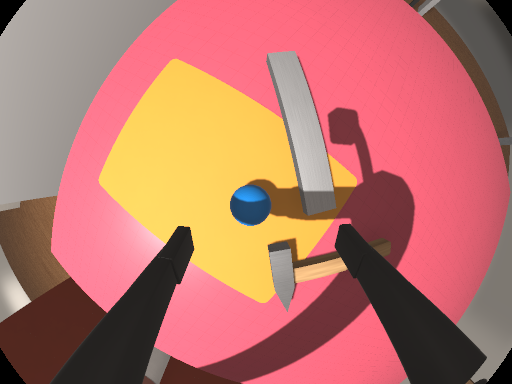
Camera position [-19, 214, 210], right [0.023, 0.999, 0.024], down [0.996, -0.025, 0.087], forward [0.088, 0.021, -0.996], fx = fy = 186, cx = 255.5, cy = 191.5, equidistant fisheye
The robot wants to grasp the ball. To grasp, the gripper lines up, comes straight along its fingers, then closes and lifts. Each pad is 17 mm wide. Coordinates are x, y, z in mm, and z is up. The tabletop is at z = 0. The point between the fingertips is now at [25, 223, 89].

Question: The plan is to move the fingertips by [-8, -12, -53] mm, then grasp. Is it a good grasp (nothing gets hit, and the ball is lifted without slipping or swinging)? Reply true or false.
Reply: false

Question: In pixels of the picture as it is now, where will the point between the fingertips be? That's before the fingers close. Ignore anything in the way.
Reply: [248, 213]

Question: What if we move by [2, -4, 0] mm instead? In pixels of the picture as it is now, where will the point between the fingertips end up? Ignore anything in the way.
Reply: [261, 242]

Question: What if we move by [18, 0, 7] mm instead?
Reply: [267, 267]

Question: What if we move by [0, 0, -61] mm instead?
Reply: [261, 219]

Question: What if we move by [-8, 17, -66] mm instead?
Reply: [277, 209]
